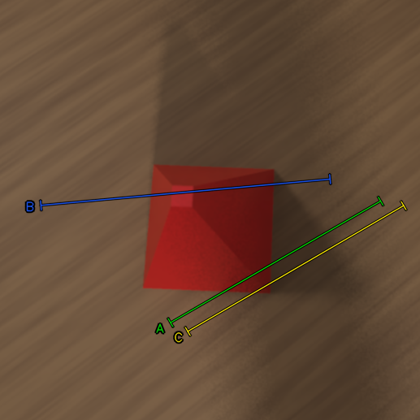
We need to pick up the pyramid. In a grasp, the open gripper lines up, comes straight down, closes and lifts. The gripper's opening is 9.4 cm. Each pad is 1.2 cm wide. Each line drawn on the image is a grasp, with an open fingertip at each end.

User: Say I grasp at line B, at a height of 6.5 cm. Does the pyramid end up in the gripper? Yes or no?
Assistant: Yes
